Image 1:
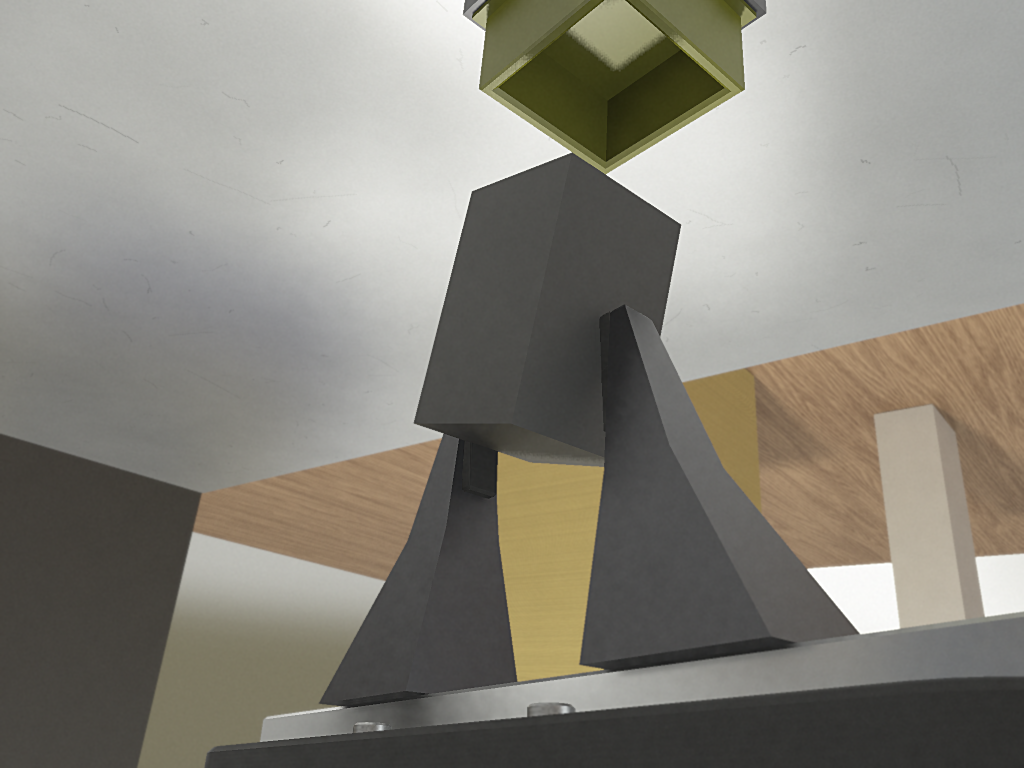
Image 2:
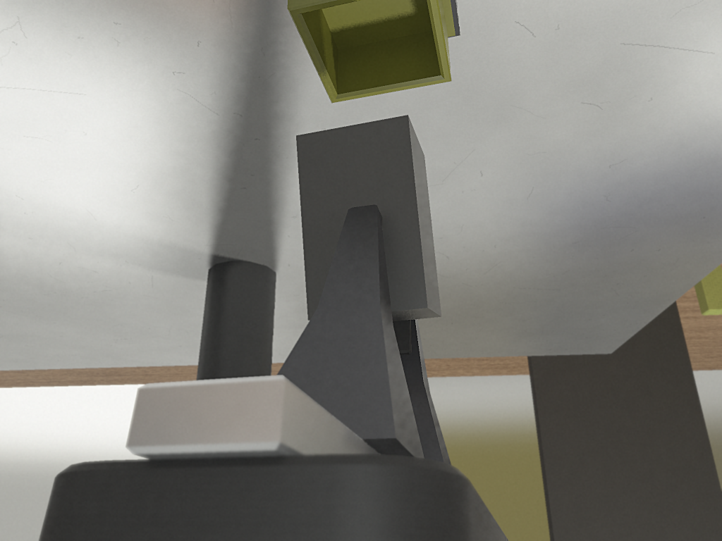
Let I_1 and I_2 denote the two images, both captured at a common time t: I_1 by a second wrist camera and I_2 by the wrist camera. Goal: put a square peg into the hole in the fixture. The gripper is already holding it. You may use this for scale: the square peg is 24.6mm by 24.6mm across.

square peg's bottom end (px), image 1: (574, 207)
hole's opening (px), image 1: (609, 91)
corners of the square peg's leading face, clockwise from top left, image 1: (471, 191), (572, 152), (681, 224), (576, 250)
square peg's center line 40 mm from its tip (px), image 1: (522, 444)
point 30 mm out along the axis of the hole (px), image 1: (605, 233)
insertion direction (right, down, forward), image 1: [0.07, -0.91, 0.41]
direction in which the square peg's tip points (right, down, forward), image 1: [0.22, -0.95, 0.22]
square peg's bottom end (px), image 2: (364, 146)
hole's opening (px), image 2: (375, 48)
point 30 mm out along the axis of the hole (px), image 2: (378, 152)
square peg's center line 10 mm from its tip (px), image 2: (368, 187)
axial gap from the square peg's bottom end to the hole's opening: 25 mm
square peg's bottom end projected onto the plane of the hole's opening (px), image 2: (363, 61)
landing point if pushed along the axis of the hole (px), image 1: (580, 89)

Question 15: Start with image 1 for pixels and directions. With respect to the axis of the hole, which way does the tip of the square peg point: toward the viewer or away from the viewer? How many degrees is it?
toward, 11°

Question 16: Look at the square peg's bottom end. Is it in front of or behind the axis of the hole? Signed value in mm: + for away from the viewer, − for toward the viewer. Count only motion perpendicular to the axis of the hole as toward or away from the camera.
0

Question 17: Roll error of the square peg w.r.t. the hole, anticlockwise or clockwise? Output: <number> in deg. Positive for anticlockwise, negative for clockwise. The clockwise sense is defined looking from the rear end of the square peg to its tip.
0
